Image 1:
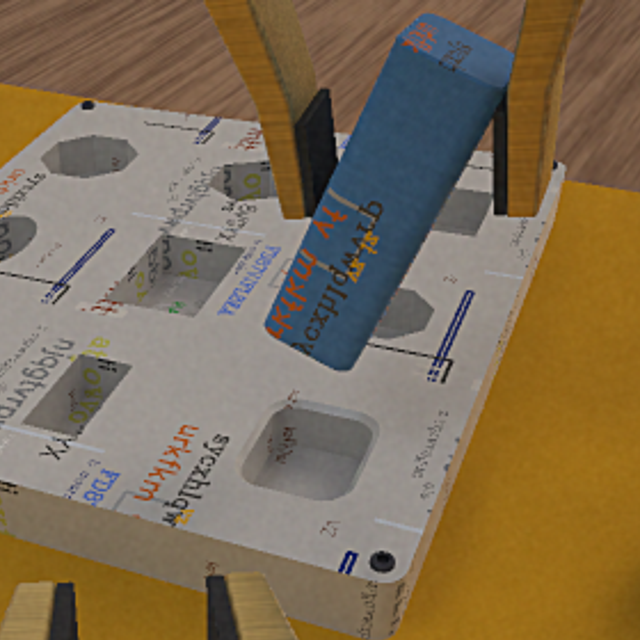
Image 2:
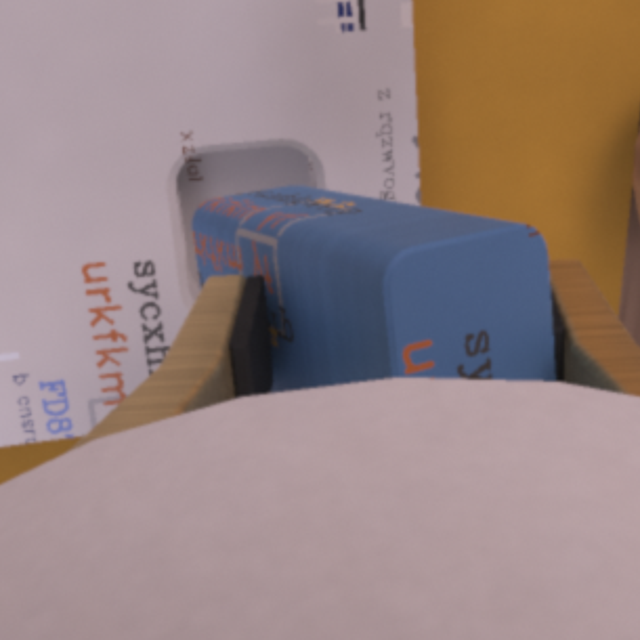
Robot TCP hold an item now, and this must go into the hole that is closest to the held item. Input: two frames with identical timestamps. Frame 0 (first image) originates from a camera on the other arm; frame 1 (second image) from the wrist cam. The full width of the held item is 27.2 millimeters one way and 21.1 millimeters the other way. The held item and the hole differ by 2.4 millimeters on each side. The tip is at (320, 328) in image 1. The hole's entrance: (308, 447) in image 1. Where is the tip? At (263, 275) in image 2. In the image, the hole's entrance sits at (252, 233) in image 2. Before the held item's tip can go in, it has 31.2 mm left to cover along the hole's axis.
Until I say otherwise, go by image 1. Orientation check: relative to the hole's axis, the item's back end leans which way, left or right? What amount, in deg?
right, 20.9 deg
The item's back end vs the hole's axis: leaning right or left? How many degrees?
right, 20.9 deg
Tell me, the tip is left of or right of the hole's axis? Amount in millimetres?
right, 1.0 mm
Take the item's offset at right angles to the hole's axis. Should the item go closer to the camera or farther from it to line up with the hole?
Closer
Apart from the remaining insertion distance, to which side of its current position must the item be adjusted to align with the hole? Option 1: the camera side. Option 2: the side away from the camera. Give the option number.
1
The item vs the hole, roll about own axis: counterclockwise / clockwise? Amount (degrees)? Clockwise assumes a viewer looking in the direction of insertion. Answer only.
0.0 deg
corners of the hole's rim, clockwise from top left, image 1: (279, 398), (379, 420), (340, 501), (232, 475)
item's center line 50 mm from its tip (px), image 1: (432, 109)
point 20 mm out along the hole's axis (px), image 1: (312, 377)
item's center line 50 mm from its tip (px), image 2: (425, 337)
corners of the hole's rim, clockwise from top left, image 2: (171, 157), (314, 144), (326, 304), (192, 320)
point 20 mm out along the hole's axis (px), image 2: (258, 268)
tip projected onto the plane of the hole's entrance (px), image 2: (252, 220)
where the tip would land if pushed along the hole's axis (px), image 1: (312, 440)
